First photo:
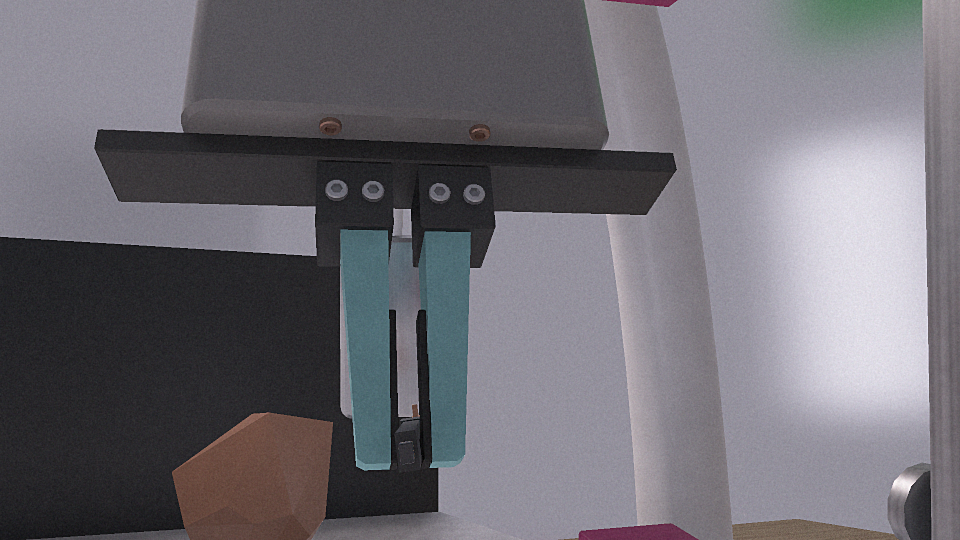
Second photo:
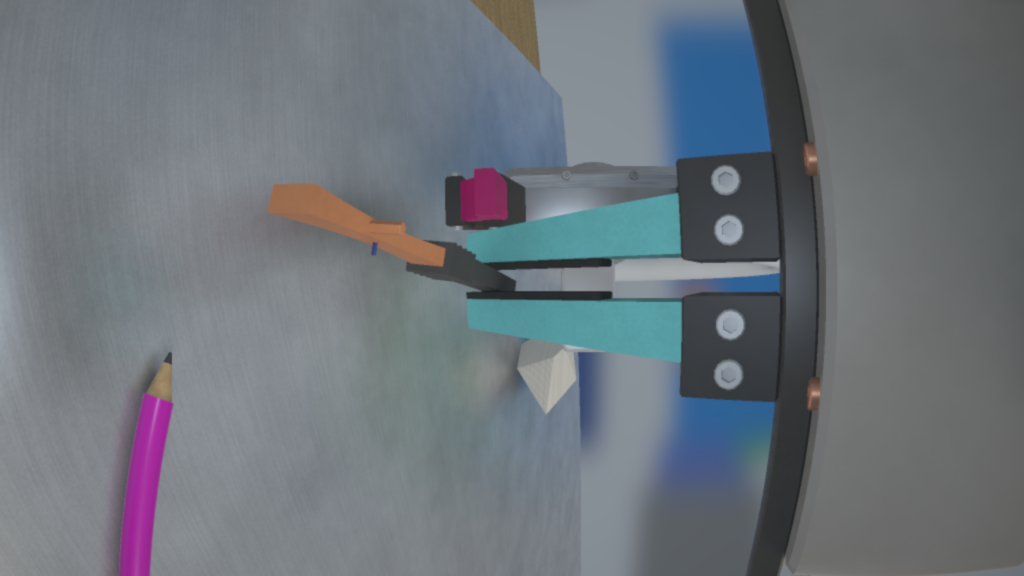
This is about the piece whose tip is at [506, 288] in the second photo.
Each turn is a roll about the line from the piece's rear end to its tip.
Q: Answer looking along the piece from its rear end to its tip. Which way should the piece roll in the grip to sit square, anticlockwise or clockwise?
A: anticlockwise
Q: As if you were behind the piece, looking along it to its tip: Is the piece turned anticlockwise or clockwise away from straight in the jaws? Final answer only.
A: clockwise
